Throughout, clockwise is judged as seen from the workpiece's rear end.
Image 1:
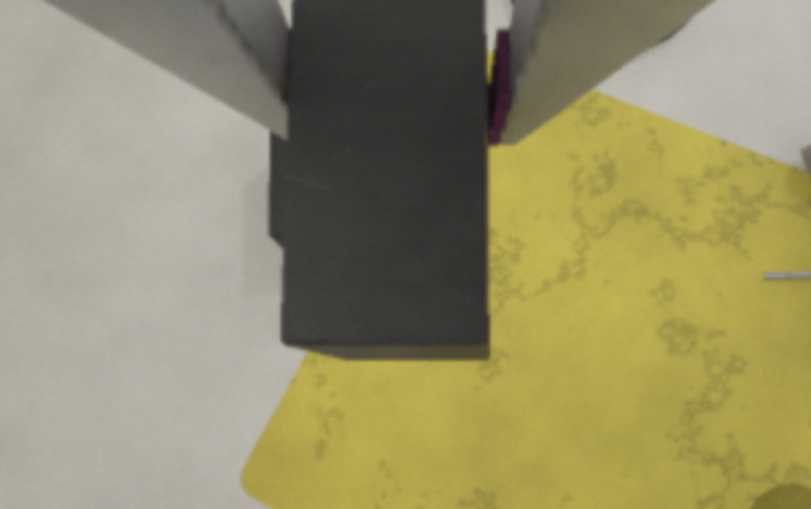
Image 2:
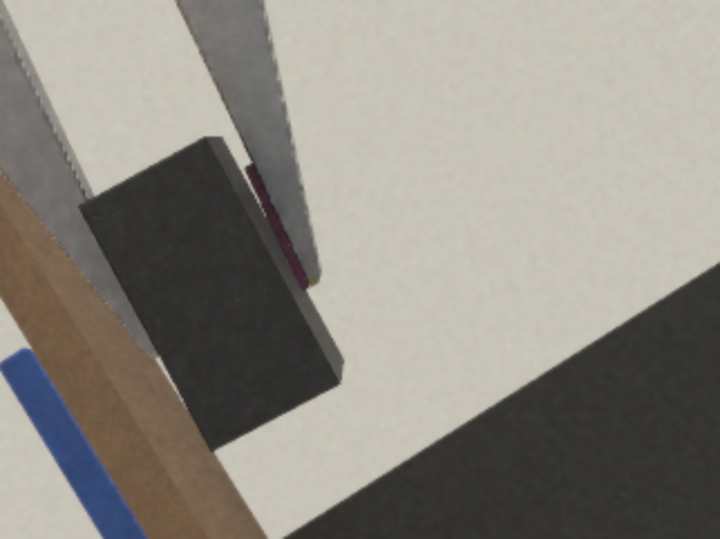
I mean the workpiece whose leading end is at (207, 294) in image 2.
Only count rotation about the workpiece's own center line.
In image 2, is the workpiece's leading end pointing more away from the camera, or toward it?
Toward
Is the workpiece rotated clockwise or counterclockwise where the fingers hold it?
Clockwise
